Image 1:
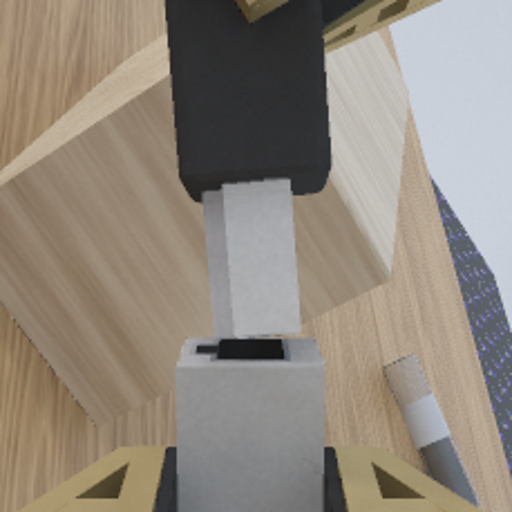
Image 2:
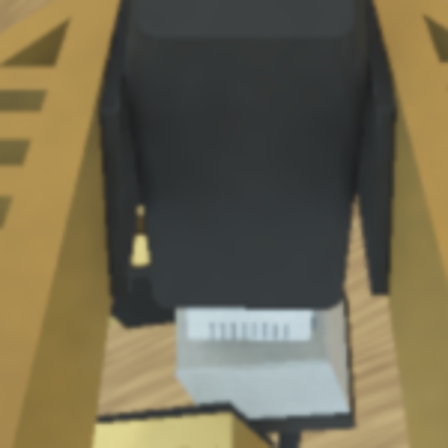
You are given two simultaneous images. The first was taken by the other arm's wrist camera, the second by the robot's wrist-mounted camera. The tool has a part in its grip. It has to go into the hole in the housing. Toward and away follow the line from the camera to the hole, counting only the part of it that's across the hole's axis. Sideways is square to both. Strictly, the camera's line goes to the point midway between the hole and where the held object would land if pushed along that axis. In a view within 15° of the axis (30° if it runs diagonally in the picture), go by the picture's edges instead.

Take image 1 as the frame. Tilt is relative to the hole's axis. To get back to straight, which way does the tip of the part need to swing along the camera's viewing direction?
Away from the camera

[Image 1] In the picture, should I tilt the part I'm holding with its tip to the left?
Yes

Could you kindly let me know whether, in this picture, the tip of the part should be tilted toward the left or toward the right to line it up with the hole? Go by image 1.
The tip should be tilted toward the left.

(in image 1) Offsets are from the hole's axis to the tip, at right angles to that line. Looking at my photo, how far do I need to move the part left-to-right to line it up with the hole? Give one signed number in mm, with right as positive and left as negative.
-1.8 mm
